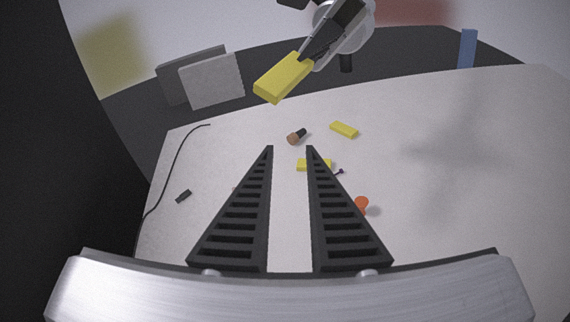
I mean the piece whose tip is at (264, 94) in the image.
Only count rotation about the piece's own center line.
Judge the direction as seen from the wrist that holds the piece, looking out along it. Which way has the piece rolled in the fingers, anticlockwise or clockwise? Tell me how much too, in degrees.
clockwise, 15 deg
